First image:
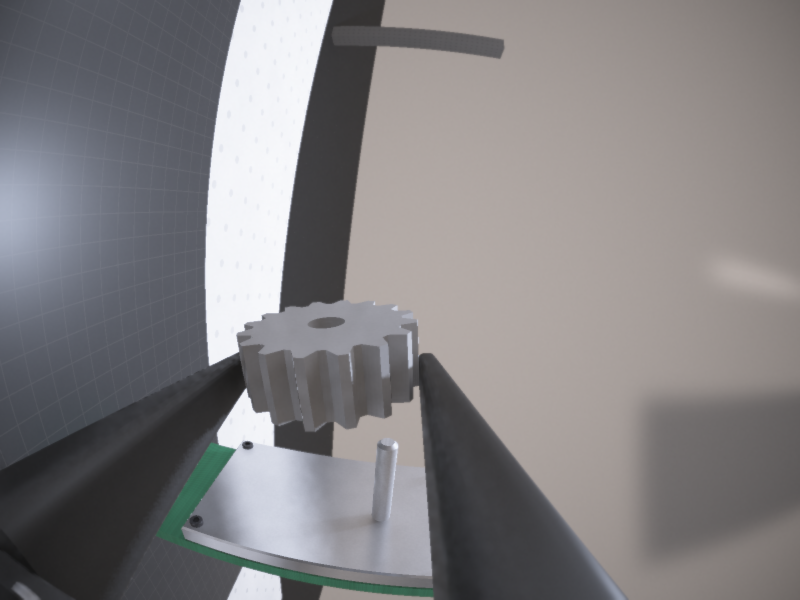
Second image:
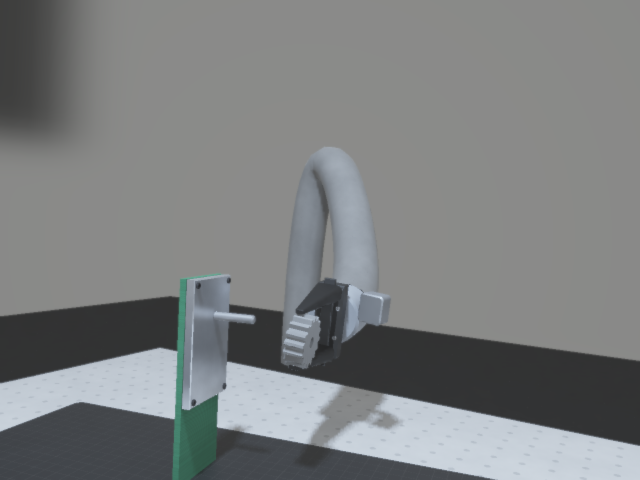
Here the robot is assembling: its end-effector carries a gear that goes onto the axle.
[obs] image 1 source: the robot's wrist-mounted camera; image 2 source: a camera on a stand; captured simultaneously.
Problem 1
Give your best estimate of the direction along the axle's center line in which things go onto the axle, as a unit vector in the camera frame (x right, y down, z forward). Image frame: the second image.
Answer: [-0.94, -0.05, 0.33]
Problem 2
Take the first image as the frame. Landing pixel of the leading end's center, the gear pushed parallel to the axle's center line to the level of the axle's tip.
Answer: [332, 468]
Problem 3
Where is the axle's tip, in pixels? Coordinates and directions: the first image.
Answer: [387, 441]
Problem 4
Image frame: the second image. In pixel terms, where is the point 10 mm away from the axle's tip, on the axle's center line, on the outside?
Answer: [264, 320]
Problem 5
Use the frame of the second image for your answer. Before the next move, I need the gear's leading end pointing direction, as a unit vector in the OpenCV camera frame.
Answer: [-0.93, -0.18, 0.31]
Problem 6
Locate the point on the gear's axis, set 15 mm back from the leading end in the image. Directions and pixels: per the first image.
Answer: [327, 336]
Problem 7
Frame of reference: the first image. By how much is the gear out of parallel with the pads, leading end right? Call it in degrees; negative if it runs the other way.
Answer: 2
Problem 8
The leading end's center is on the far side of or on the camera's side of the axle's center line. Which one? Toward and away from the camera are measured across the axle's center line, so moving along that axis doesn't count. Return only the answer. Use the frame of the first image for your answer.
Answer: camera's side
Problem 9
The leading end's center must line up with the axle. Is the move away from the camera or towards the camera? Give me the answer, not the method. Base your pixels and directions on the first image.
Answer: away
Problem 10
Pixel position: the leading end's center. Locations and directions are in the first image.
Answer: [333, 383]
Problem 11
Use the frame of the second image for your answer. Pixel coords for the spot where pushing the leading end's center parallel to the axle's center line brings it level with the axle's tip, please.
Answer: [262, 334]
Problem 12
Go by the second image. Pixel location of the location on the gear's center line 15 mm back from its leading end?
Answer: [307, 341]
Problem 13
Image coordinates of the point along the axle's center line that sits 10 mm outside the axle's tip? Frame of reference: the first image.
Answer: [390, 420]
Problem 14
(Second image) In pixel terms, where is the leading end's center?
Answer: [293, 337]
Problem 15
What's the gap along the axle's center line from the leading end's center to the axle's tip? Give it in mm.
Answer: 33 mm
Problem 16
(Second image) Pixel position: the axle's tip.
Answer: [254, 319]
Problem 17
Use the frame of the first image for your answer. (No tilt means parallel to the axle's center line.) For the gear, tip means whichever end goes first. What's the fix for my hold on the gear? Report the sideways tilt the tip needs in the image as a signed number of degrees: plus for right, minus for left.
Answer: -8°
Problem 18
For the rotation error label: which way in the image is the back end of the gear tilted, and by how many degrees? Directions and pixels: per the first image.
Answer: Left, 8°
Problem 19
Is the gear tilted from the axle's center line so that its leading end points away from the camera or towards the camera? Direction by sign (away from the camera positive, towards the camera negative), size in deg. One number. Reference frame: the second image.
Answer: -2
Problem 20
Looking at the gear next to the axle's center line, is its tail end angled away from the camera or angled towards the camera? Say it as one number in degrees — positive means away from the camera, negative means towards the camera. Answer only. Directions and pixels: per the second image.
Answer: 2
